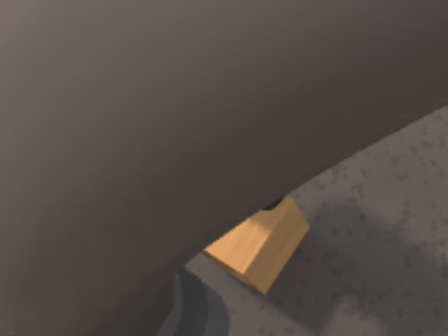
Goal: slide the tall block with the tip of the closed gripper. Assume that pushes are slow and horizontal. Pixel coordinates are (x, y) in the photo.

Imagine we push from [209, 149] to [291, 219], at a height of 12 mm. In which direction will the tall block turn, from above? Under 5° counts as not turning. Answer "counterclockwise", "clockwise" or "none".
clockwise
